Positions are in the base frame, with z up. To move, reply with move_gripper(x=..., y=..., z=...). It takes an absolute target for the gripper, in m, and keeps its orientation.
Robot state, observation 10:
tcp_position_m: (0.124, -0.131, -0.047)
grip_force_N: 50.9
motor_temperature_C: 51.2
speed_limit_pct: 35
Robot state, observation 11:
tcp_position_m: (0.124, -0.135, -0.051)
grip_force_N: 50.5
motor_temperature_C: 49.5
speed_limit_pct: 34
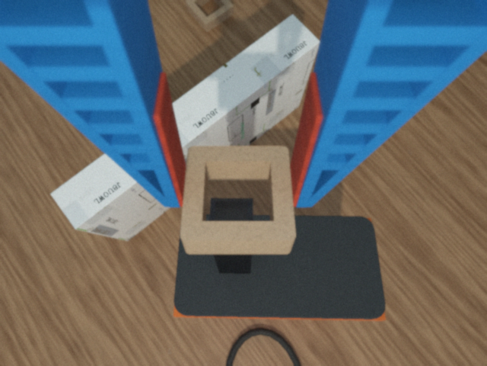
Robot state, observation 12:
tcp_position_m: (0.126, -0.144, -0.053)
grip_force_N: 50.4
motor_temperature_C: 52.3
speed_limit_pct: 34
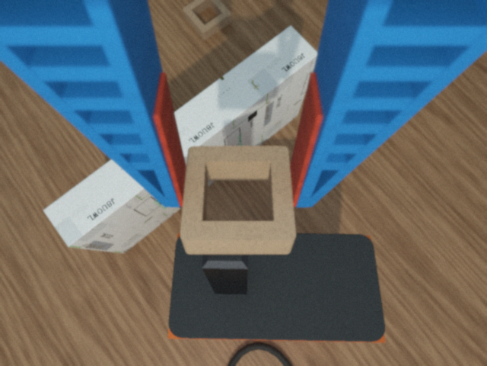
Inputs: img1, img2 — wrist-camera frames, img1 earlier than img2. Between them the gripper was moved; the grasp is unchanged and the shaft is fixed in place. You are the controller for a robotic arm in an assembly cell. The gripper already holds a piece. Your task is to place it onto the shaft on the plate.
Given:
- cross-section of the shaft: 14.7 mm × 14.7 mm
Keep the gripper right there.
move_gripper(x=0.126, y=-0.144, z=-0.053)

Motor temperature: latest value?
52.3 C

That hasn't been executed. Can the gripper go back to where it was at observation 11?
move_gripper(x=0.124, y=-0.135, z=-0.051)
